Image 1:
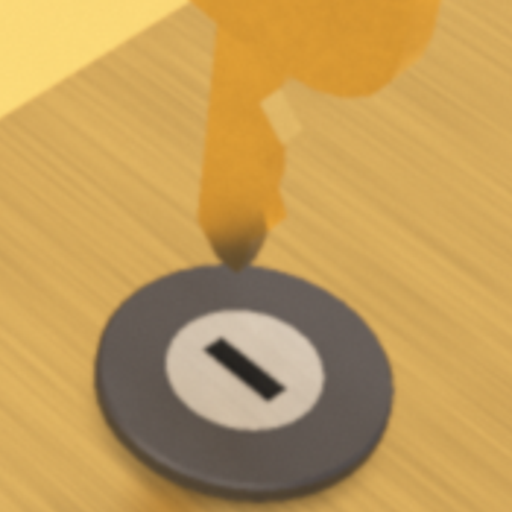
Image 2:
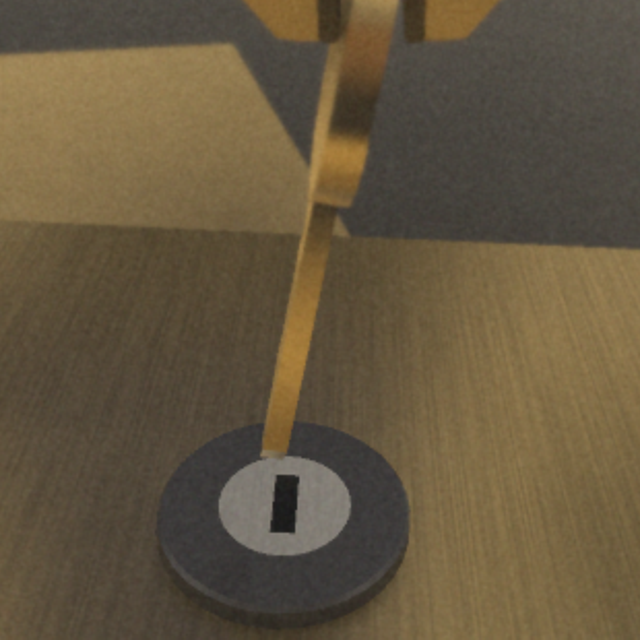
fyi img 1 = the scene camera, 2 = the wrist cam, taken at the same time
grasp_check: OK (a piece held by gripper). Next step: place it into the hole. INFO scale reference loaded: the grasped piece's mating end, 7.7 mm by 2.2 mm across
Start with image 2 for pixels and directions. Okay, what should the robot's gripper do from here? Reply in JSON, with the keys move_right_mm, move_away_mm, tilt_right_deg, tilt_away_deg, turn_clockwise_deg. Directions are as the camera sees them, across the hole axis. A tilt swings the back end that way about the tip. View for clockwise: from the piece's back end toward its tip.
{"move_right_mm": 1.5, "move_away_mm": 4.2, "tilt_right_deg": -8, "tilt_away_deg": -1, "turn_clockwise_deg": 1}
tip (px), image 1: (236, 259)
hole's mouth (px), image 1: (244, 369)
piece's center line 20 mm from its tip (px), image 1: (255, 114)
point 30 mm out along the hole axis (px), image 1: (302, 129)
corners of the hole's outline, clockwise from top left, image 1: (201, 350), (221, 336), (287, 389), (267, 403)
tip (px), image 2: (272, 450)
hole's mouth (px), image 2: (285, 503)
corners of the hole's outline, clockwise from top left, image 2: (275, 474), (299, 475), (294, 533), (269, 532)
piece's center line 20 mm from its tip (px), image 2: (309, 268)
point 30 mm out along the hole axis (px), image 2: (295, 247)
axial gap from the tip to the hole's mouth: 10.2 mm
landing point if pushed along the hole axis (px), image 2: (269, 534)
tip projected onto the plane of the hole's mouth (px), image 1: (219, 334)
